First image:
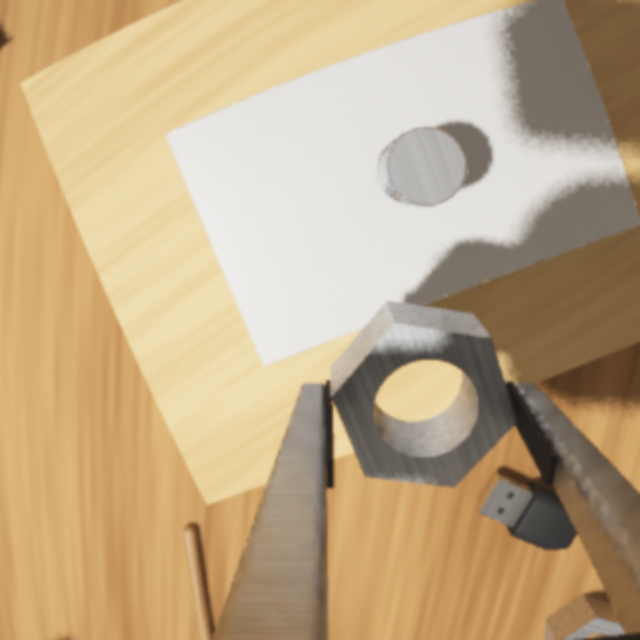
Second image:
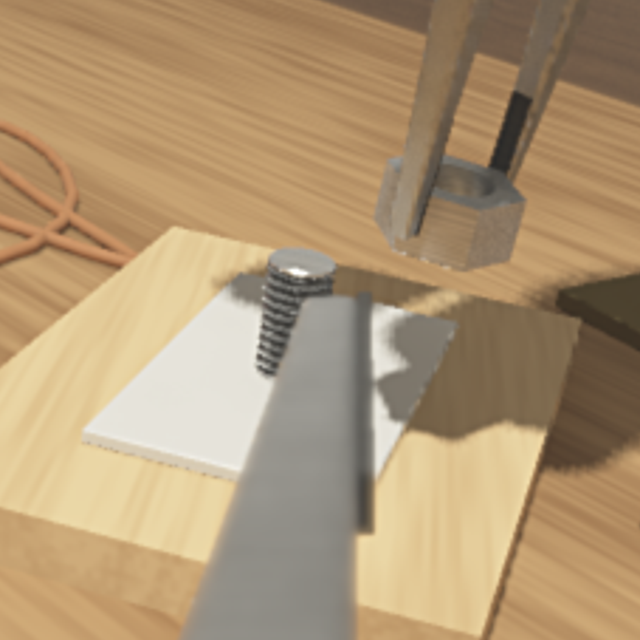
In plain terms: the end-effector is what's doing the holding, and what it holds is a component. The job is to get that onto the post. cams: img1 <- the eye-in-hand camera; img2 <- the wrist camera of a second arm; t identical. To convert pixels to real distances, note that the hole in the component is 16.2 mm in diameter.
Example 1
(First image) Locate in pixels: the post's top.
(427, 166)
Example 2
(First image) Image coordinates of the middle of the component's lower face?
(415, 378)
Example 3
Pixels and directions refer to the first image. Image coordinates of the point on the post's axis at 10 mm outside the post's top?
(436, 163)
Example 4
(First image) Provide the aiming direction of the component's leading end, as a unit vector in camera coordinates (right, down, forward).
[0.00, -0.38, 0.93]
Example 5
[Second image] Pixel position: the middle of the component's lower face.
(440, 240)
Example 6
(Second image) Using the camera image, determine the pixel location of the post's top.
(302, 259)
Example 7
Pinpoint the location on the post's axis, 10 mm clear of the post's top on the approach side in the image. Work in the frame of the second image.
(308, 217)
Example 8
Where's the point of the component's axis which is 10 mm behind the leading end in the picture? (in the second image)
(452, 196)
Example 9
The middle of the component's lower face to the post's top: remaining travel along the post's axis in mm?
17.6 mm
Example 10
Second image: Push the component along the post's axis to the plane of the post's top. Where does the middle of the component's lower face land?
(427, 318)
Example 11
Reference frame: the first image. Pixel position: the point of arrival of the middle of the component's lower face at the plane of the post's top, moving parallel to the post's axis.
(403, 353)
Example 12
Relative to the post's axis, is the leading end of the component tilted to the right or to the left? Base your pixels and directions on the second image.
Left
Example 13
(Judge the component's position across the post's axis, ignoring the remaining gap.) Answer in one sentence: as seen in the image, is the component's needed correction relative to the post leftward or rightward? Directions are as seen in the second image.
Its needed correction is leftward.
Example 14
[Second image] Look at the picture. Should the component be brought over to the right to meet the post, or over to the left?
left
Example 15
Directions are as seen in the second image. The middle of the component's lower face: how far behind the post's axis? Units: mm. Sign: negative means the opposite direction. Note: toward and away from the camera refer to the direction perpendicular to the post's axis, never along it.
-23.0
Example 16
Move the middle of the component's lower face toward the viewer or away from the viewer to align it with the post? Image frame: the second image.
Away
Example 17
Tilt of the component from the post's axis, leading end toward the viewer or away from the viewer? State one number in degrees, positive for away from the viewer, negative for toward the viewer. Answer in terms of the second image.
3
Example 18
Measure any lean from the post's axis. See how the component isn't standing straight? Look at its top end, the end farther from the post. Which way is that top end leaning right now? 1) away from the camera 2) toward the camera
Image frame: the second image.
2
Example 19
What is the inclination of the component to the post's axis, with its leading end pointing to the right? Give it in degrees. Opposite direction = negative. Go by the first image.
0
